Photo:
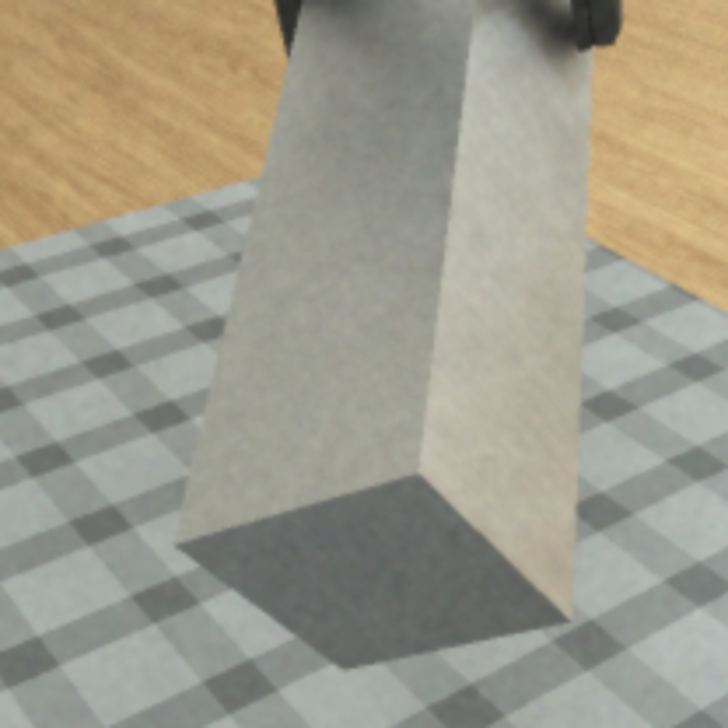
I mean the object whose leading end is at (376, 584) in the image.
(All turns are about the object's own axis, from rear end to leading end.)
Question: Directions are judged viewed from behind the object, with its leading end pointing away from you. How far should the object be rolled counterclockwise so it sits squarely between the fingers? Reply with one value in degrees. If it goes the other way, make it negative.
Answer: 19

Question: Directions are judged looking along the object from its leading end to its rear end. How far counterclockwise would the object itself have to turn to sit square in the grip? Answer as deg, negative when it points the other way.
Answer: -19
